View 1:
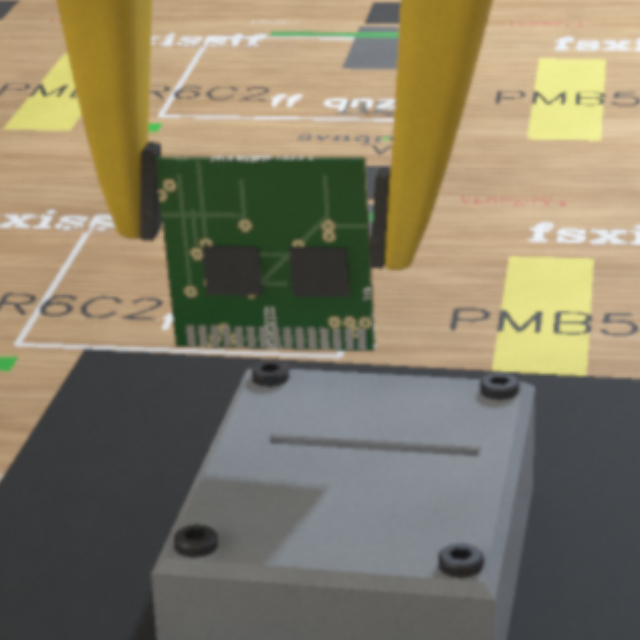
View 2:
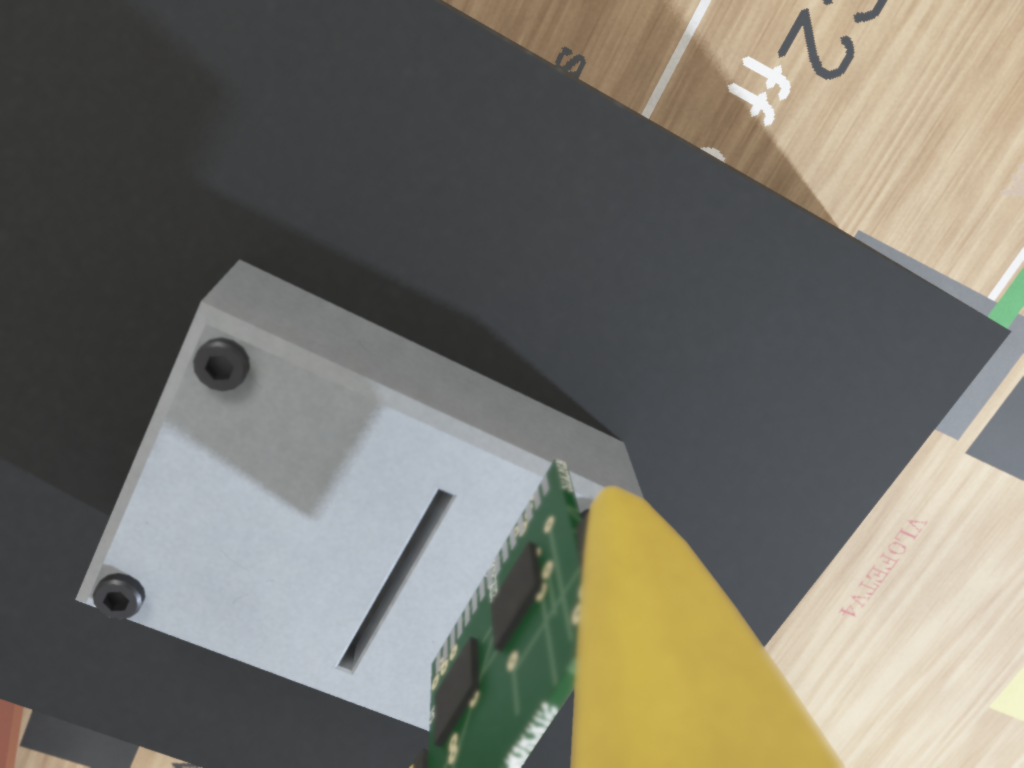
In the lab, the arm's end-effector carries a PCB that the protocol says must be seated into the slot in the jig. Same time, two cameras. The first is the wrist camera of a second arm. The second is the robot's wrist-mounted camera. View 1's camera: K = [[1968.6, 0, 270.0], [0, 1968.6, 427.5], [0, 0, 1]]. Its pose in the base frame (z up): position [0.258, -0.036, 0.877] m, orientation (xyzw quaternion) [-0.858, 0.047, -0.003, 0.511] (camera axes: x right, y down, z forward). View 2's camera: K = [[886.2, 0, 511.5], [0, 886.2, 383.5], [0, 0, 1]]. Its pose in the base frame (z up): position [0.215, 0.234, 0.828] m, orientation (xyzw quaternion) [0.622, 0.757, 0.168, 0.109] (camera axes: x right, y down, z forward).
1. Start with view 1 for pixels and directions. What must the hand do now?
Shift the PCB 15 mm right and 10 mm closer to the camera. Then slide it straight in.
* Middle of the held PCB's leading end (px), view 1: (275, 347)
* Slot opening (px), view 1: (373, 445)
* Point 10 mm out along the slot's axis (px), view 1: (372, 389)
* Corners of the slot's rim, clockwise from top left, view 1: (272, 435), (479, 448), (477, 455), (269, 442)
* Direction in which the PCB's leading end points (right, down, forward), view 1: [0.07, 0.88, 0.47]
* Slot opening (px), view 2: (392, 585)
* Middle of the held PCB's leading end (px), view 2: (496, 567)
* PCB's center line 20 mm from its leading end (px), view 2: (504, 674)
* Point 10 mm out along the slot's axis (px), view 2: (386, 631)
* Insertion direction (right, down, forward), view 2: [-0.04, -0.39, 0.92]
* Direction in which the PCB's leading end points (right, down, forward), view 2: [-0.06, -0.36, 0.93]
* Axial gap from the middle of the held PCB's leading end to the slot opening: 13 mm
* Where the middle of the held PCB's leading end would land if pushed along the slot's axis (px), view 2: (493, 512)
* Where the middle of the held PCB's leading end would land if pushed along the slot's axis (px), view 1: (278, 417)
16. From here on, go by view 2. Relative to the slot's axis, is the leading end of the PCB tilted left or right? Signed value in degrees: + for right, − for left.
-0.8
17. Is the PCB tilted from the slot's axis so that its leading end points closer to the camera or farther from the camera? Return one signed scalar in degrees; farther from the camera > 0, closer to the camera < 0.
1.7
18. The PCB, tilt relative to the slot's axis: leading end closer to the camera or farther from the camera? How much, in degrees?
1.7° farther
